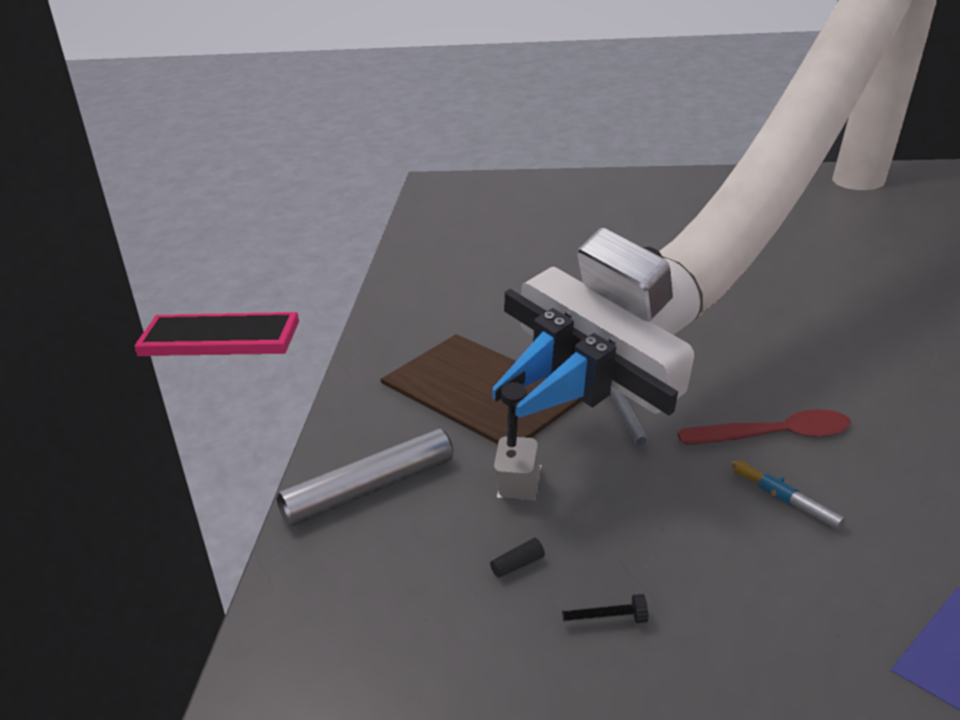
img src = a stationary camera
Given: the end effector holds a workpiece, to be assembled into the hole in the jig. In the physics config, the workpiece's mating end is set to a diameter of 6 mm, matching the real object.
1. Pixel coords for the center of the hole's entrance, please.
(511, 453)
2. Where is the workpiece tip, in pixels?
(511, 444)
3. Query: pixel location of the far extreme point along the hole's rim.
(510, 449)
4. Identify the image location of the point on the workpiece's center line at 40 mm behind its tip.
(513, 394)
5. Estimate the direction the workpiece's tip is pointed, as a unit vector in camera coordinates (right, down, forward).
[0.00, 0.76, 0.65]
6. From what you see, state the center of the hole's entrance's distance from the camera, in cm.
58.6 cm
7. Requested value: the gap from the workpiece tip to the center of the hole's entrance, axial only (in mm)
10.8 mm
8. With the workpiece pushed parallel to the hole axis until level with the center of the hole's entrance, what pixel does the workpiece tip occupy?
(513, 455)
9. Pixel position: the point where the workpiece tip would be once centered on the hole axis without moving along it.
(509, 442)
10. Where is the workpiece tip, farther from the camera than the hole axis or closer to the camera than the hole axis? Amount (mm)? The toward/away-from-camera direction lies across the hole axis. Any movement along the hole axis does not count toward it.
Closer, 1.4 mm
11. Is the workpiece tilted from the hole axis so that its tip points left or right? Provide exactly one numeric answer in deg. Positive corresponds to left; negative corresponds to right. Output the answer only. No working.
7
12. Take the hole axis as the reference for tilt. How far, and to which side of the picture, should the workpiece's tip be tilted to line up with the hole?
7° to the right
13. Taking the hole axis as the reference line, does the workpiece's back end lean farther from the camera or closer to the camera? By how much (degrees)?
Farther, 6°
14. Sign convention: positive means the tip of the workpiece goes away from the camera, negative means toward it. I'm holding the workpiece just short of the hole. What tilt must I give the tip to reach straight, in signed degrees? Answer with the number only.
6
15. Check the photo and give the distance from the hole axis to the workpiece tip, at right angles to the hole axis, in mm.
1.7 mm
